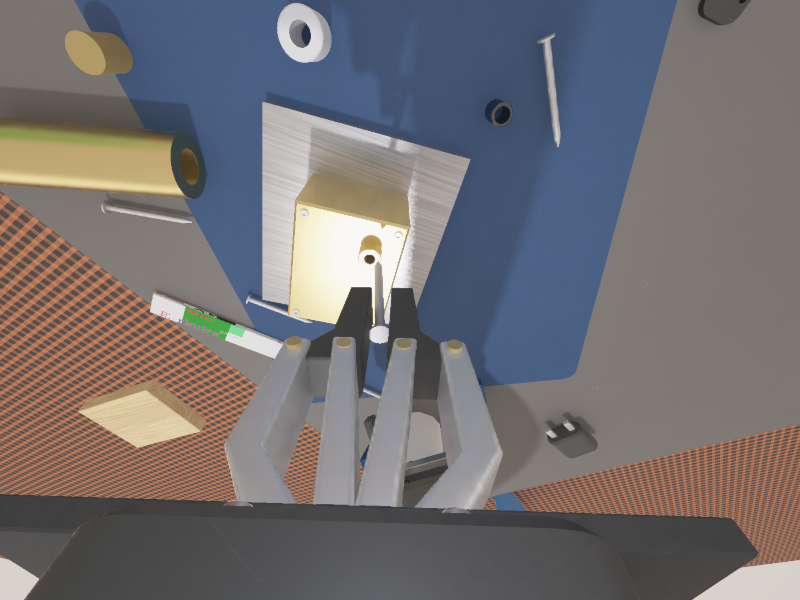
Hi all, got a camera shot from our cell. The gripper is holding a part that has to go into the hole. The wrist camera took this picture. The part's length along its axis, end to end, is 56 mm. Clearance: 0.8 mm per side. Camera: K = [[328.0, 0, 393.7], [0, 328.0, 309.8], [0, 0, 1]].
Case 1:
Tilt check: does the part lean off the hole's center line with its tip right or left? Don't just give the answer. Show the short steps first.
Tip at (378, 261)
50 mm back along its center line: (379, 324)
If it were straight, that would be at (372, 324)
The difference has a component of 7.0 px right
At about 2.53 px/mm, that's 7.0 / 2.53 = 2.8 mm
Its back end leans asin(2.8 / 50) = 3° that way, so its tip points left
So: left
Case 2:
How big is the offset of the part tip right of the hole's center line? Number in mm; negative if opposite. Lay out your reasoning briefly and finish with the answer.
Tip at (378, 261), hole at (369, 259)
Gap along the axis ≈ 8.9 mm
Pushed straight in, it lands at (378, 252)
Its miss has a component of 8.5 px right
Scale that way ≈ 1.86 px/mm
Offset = 8.5 / 1.86 = 4.6 mm
So: 4.6
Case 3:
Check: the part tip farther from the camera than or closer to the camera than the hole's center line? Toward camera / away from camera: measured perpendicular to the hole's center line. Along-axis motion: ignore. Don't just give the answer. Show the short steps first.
Tip at (378, 261), hole at (369, 259)
Gap along the axis ≈ 8.9 mm
Pushed straight in, it lands at (378, 252)
Its miss has a component of 7.7 px closer to the camera
Scale that way ≈ 1.64 px/mm
Offset = 7.7 / 1.64 = 4.7 mm
So: closer
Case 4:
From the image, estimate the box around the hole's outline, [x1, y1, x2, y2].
[364, 255, 374, 264]
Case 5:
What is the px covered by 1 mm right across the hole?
1.8
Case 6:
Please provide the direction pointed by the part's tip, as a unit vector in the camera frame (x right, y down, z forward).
[-0.05, -0.62, 0.78]
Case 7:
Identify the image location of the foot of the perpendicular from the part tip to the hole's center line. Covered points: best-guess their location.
(368, 268)
